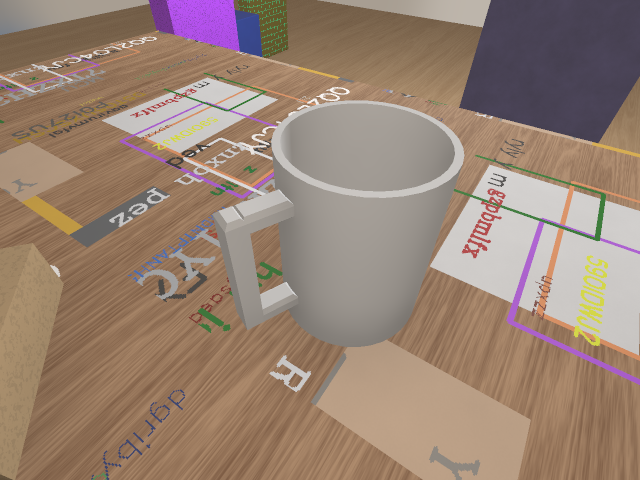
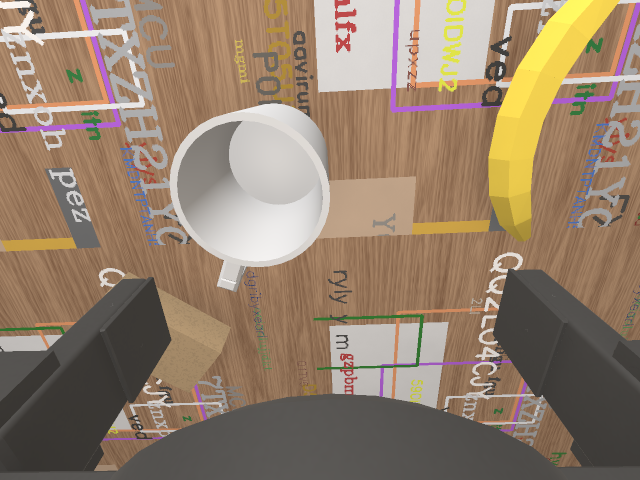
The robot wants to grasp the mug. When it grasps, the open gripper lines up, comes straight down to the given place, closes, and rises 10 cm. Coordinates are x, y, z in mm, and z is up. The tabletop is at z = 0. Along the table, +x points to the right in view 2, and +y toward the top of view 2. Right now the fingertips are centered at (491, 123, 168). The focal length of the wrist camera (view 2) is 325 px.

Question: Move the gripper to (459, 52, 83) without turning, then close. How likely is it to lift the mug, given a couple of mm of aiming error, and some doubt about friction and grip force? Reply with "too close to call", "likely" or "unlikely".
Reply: unlikely

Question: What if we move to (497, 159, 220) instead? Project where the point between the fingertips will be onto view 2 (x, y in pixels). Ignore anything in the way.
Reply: (400, 332)

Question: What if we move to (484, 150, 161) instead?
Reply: (304, 213)

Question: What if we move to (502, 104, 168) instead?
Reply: (363, 356)

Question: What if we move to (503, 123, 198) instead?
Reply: (388, 392)

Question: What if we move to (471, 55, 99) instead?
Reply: (291, 330)

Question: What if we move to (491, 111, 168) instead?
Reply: (328, 339)

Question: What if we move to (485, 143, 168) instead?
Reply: (307, 246)

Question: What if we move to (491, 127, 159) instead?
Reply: (329, 281)
